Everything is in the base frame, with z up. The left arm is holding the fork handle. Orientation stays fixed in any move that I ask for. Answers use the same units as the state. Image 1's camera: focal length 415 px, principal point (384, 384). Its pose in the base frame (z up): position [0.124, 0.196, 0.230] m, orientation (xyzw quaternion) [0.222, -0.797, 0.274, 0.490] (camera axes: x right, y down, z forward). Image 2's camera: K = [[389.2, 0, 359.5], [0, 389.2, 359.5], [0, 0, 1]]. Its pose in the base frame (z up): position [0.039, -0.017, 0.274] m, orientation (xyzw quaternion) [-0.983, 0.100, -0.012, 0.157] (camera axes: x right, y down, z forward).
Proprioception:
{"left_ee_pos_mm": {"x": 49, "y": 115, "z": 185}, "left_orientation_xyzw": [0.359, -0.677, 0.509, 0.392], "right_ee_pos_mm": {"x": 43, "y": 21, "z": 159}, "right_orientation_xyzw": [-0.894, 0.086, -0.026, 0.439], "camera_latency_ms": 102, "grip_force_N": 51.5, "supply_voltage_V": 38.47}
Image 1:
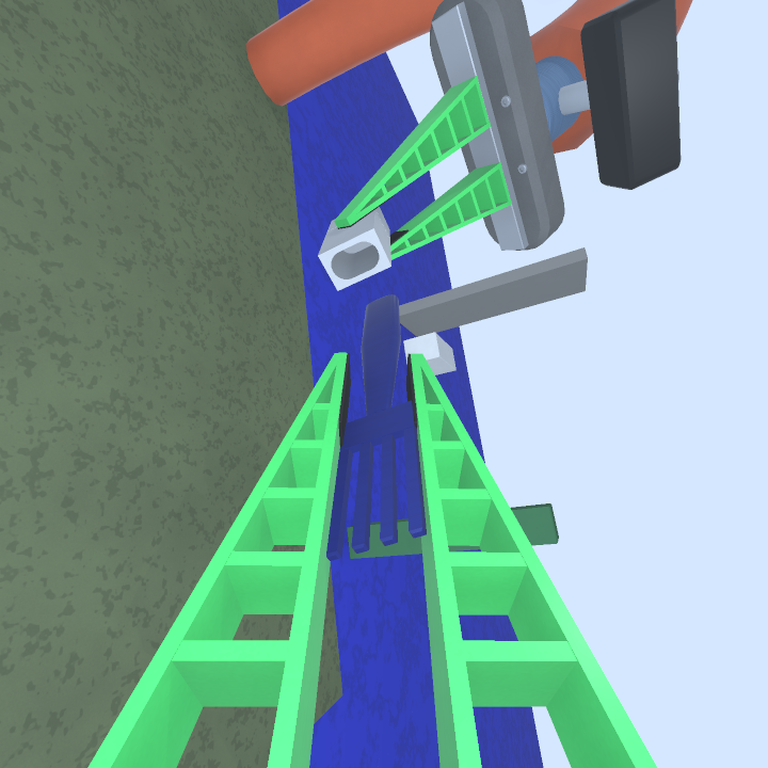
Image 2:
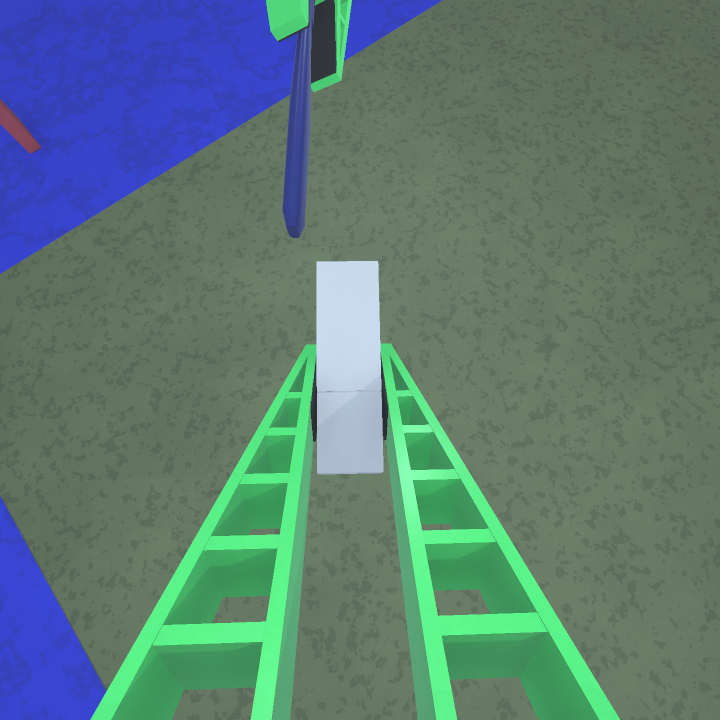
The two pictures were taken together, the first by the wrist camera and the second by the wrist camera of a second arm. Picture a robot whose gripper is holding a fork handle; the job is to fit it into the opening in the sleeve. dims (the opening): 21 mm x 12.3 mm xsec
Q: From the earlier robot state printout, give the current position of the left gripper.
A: {"x": 49, "y": 115, "z": 185}
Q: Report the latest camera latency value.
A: 102 ms
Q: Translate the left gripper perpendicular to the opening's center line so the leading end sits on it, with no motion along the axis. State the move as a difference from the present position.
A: {"x": 16, "y": -2, "z": -5}
